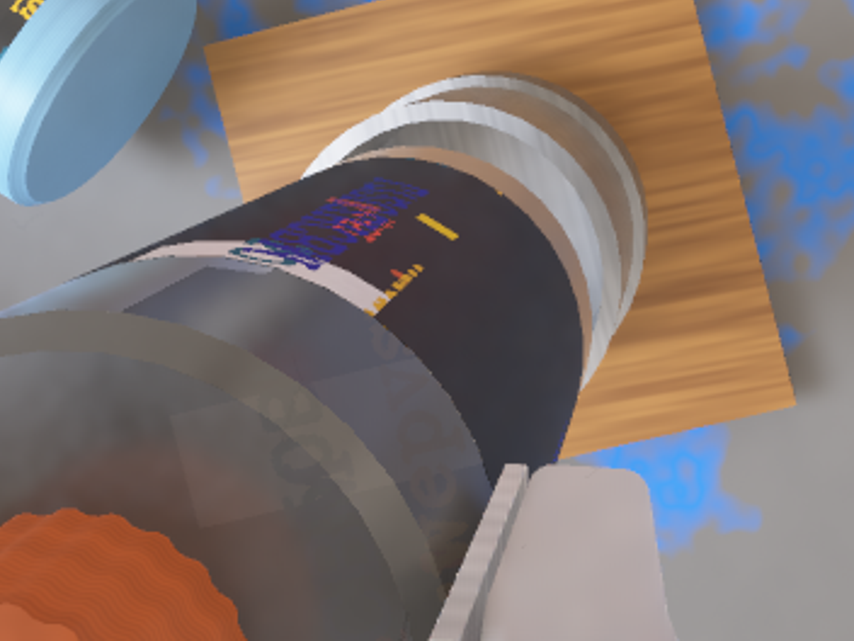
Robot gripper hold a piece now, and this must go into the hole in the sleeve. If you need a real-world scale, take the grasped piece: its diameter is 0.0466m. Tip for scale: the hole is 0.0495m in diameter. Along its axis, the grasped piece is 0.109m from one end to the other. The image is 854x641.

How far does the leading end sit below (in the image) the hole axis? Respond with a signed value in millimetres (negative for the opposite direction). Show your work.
Leading end at [419, 318], hole at [445, 276]
Gap along the axis ≈ 31.0 mm
Pushed straight in, it lands at [462, 271]
Its miss has a component of 5.6 px toward the top of the picture
Scale that way ≈ 6.35 px/mm
Offset = 5.6 / 6.35 = 0.9 mm
=> -0.9
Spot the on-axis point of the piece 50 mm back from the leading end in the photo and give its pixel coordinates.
[307, 442]
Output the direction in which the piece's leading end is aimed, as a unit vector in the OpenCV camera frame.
[0.08, -0.04, 1.00]
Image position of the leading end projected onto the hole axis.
[400, 324]
